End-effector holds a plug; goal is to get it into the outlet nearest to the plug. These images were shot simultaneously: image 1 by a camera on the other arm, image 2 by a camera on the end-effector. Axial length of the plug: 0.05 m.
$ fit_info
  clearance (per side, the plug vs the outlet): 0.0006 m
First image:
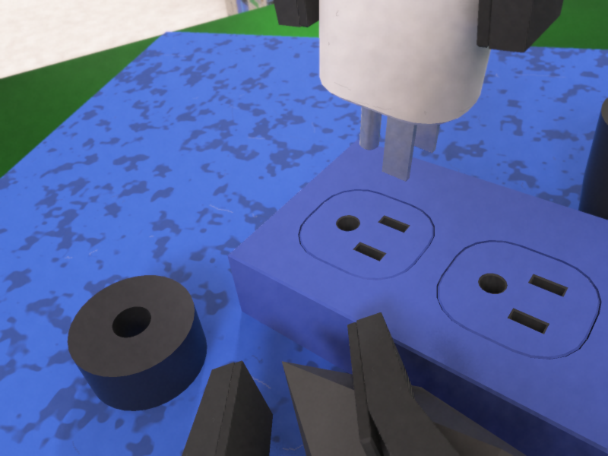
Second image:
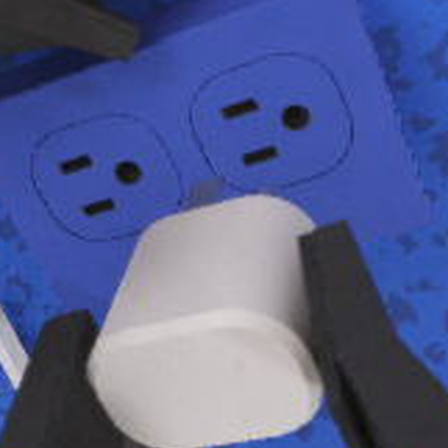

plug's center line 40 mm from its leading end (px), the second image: (210, 344)

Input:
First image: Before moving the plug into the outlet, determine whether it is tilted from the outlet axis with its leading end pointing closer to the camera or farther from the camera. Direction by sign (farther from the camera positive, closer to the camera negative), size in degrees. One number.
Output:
3

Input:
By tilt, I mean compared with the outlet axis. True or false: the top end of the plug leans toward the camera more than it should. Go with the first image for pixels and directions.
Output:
True
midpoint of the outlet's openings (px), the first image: (365, 230)
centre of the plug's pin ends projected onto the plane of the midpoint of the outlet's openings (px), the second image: (249, 140)
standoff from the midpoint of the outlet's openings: 26.5 mm
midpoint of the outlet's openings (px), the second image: (271, 126)

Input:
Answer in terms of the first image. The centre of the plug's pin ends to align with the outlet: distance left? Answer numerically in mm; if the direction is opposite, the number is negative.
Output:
6.1

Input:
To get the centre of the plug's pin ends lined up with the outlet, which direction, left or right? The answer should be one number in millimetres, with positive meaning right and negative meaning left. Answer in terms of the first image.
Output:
-6.1
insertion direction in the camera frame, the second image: [0.10, -0.42, 0.90]

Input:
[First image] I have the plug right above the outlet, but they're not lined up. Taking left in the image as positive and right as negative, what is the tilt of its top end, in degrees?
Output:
-4°
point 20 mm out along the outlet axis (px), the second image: (269, 169)
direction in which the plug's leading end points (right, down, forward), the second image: [0.18, -0.44, 0.88]
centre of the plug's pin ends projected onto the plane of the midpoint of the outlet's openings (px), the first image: (388, 234)

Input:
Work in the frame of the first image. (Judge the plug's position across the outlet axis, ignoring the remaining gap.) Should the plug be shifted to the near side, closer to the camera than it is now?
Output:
No

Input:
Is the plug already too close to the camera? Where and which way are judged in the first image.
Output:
Yes
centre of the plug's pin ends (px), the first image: (390, 153)
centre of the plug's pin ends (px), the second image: (244, 202)
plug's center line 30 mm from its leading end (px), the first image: (403, 34)
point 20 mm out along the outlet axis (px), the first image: (365, 172)
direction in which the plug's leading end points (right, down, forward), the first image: [0.03, 0.70, 0.72]

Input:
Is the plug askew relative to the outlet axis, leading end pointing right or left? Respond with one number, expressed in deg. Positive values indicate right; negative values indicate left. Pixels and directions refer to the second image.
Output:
5

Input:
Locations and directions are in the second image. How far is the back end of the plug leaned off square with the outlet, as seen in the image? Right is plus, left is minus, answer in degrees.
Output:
-5°

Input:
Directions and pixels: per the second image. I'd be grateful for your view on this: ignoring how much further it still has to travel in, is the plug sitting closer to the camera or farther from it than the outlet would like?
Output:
farther

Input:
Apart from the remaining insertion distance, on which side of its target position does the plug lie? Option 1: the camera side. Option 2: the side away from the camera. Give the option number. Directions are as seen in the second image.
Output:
2
